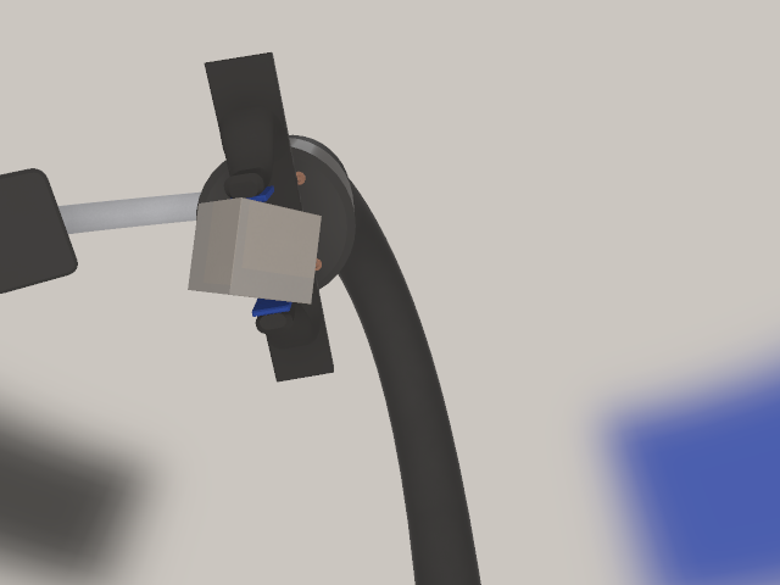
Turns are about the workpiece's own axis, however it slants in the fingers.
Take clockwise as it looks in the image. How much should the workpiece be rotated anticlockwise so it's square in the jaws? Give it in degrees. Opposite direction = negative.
24
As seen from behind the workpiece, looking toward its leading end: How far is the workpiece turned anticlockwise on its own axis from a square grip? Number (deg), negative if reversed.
24
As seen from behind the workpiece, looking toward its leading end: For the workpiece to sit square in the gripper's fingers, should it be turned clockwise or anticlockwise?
Clockwise
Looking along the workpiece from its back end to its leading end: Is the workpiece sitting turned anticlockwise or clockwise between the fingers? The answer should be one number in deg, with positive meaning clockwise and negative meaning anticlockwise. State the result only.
-24
